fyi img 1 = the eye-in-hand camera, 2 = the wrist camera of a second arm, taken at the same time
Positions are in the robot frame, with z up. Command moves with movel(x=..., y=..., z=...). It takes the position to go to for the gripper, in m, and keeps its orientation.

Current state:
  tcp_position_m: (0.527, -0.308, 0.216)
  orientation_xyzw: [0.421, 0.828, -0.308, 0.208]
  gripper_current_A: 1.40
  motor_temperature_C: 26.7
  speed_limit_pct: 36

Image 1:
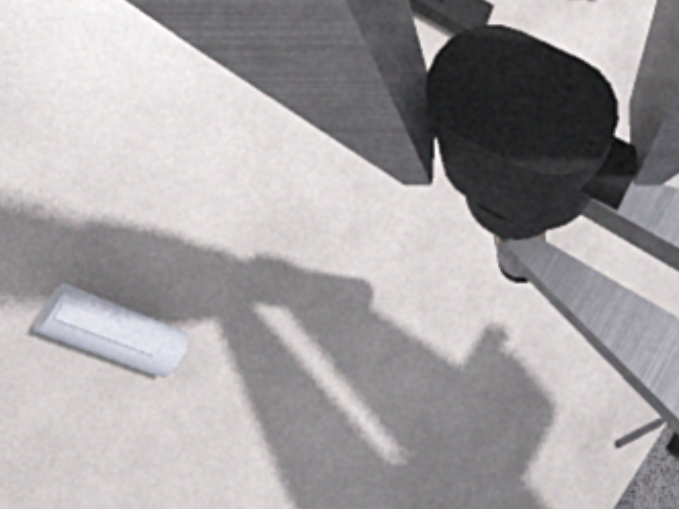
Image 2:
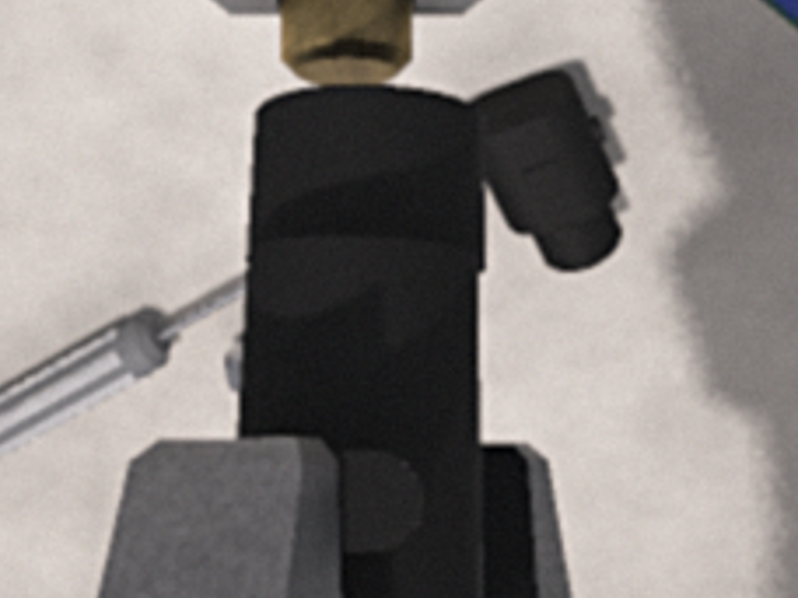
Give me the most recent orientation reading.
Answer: [0.421, 0.828, -0.308, 0.208]
